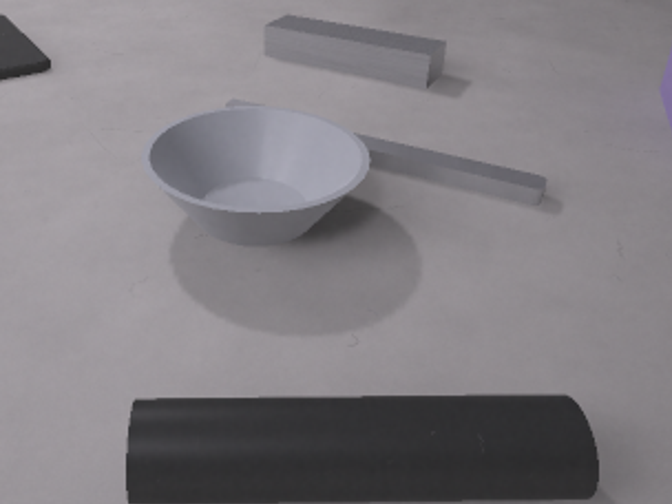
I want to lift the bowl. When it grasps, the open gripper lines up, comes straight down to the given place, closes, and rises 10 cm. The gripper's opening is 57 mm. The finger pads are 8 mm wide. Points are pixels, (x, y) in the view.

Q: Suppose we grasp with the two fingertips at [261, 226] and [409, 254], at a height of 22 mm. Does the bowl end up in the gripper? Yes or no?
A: No
